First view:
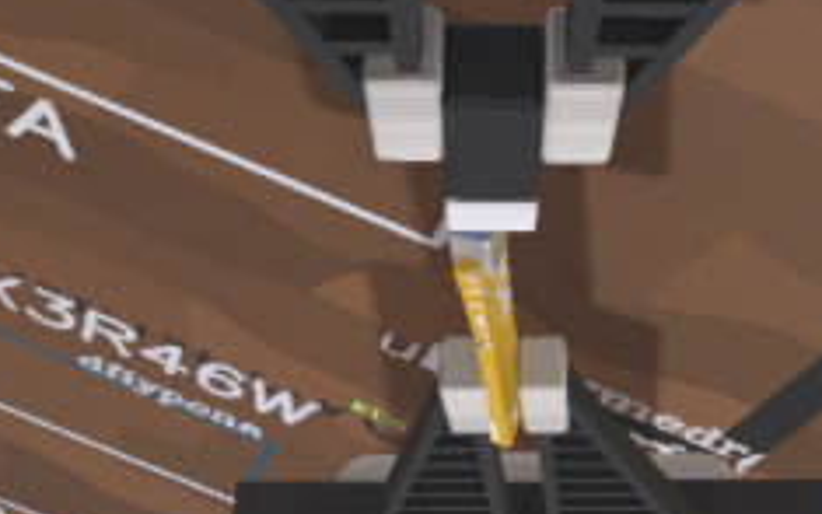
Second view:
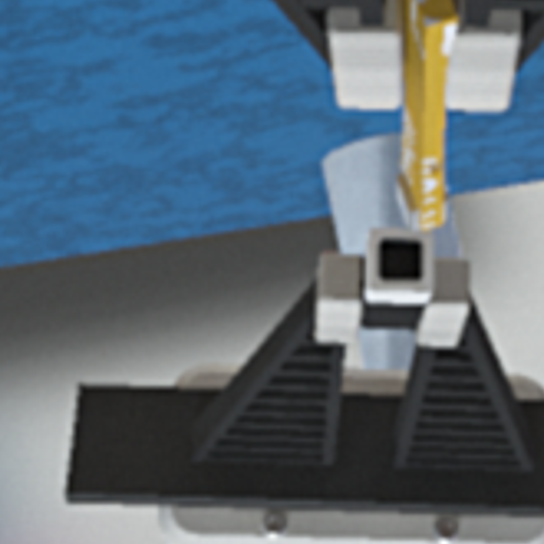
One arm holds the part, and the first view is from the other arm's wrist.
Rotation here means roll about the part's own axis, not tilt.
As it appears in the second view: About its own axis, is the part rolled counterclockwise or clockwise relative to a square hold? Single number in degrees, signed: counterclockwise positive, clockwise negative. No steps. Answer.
19
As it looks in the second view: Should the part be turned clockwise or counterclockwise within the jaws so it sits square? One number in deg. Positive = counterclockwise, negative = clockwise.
-19
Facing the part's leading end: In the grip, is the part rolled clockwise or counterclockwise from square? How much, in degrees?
clockwise, 19 degrees
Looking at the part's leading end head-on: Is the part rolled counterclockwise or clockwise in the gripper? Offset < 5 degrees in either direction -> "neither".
clockwise
